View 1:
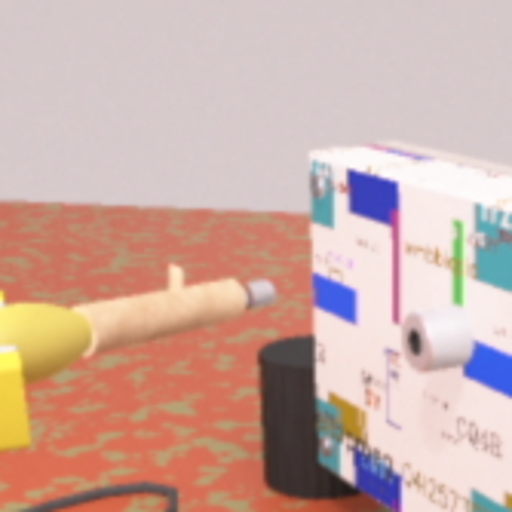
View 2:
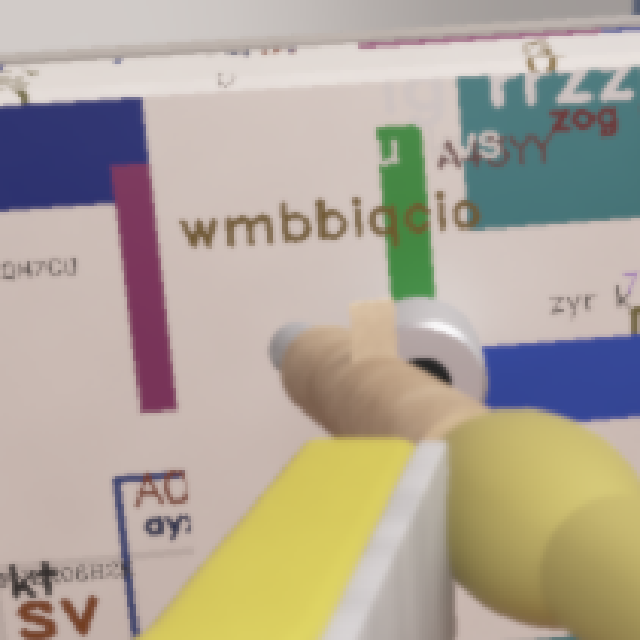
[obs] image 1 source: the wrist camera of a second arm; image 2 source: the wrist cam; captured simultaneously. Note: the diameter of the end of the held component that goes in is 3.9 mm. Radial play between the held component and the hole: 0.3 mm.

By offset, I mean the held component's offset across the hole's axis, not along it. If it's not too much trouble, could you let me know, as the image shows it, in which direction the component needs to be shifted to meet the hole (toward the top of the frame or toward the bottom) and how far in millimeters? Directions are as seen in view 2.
Toward the bottom of the frame, 9.0 mm
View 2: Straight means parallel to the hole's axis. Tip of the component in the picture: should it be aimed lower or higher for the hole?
higher
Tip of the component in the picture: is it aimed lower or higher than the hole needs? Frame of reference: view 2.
lower
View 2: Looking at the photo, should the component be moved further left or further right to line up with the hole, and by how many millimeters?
Further right, 8.7 mm
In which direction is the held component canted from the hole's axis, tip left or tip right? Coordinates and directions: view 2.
Left
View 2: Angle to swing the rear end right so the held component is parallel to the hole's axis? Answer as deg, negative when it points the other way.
-17
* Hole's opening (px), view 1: (414, 342)
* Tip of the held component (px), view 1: (266, 292)
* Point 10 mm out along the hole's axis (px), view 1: (359, 351)
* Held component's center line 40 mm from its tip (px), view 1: (48, 338)
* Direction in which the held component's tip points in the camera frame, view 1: [0.74, -0.27, 0.62]
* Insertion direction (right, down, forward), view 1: [0.90, -0.20, 0.39]
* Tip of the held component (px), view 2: (296, 348)
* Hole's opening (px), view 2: (422, 385)
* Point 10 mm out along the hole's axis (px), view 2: (427, 421)
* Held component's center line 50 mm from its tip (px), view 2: (573, 542)
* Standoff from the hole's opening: 21.6 mm
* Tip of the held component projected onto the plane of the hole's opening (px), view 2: (298, 274)
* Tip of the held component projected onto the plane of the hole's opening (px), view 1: (389, 274)
